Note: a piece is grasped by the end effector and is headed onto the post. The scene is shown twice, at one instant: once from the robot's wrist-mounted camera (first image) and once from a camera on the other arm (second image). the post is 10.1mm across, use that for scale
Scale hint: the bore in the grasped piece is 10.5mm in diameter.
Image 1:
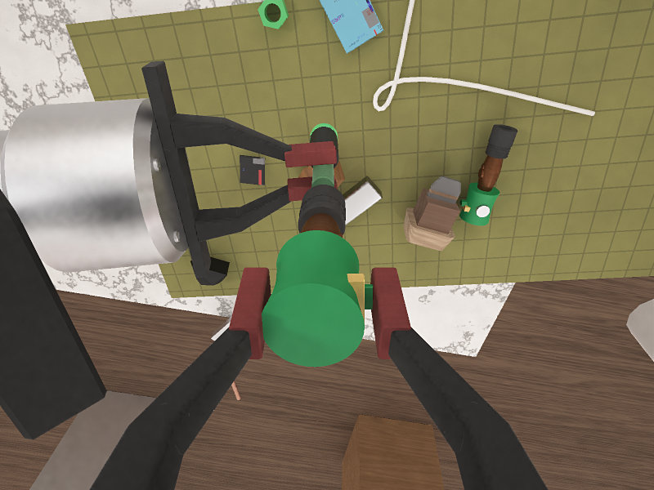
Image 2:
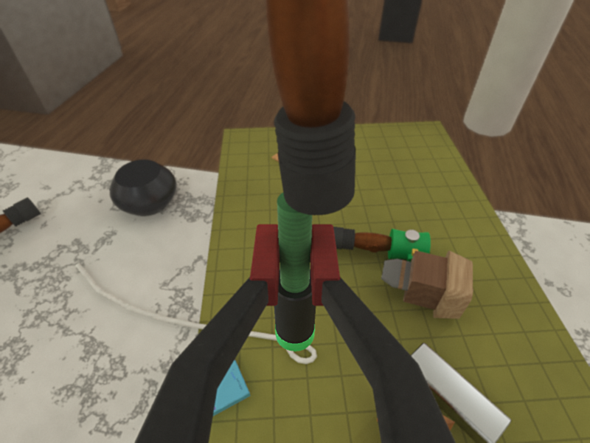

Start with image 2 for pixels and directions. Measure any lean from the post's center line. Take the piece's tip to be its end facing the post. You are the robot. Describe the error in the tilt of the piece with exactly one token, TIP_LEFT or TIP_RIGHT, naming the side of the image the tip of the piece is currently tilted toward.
TIP_RIGHT

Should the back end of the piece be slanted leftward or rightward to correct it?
It should be slanted rightward.

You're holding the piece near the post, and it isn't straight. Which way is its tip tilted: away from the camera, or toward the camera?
away

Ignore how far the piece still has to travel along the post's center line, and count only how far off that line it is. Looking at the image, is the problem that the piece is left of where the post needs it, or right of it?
It's right of it.

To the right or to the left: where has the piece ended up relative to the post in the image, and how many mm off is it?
To the right, 7 mm
